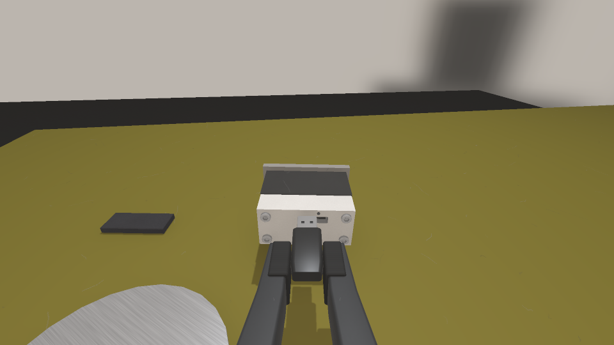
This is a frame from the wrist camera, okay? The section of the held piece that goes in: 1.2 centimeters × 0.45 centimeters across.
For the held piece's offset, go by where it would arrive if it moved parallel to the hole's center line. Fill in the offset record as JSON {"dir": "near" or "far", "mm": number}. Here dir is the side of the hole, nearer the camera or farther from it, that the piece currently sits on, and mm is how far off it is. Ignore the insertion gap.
{"dir": "near", "mm": 4}
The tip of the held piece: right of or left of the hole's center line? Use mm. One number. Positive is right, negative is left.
-7
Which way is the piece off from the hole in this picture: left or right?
left
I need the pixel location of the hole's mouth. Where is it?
(318, 220)
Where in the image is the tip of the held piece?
(307, 218)
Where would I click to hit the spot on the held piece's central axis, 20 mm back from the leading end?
(307, 242)
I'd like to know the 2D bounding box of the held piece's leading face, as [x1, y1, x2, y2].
[297, 215, 316, 221]
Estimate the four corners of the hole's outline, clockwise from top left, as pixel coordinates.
(308, 216), (328, 217), (327, 223), (308, 222)
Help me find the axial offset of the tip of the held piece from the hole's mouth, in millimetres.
3
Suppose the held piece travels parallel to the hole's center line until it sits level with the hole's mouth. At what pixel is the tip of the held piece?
(307, 215)
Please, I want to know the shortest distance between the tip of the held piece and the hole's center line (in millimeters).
8
